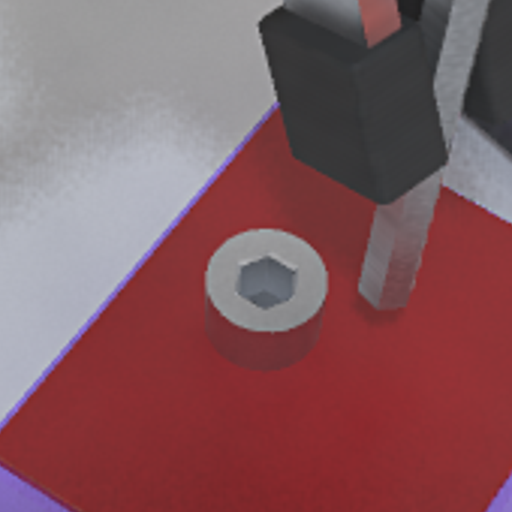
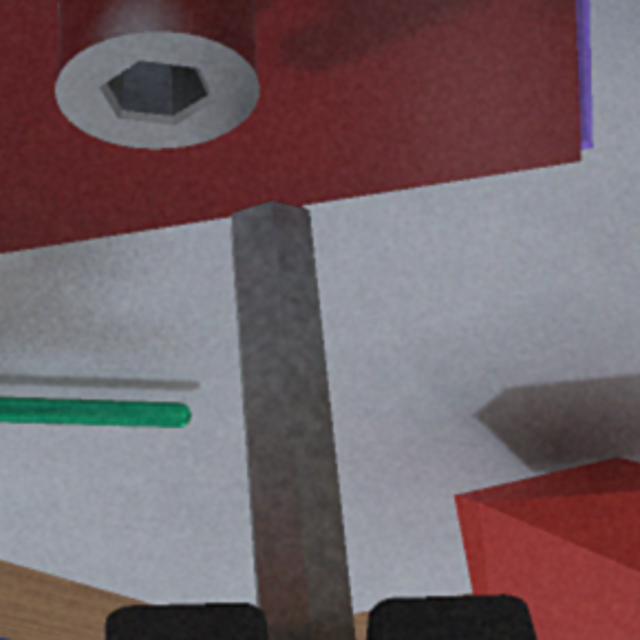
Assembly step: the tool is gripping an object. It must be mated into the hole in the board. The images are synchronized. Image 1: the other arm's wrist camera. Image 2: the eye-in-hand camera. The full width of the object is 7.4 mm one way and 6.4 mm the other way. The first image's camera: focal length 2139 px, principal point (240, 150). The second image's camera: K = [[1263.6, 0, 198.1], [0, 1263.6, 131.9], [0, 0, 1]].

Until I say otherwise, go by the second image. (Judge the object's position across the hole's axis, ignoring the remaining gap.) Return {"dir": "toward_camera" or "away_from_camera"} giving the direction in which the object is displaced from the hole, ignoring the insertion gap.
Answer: {"dir": "away_from_camera"}
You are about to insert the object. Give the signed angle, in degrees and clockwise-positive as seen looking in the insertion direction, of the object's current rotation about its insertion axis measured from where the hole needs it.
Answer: +15.5°
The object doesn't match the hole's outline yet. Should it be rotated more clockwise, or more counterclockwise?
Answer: It should be rotated more counterclockwise.
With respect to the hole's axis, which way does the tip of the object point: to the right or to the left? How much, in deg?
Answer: left, 1.1 degrees
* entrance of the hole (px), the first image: (266, 279)
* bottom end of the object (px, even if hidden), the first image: (385, 288)
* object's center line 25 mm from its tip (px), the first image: (413, 176)
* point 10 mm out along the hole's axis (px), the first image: (271, 237)
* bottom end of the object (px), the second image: (269, 217)
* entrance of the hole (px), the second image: (157, 94)
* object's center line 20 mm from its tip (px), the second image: (290, 452)
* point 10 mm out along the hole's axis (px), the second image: (159, 206)
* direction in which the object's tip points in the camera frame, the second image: [-0.05, -0.85, 0.52]
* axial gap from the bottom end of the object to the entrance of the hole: 4.2 mm
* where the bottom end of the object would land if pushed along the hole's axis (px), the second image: (266, 174)
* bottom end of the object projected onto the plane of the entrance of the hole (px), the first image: (382, 306)
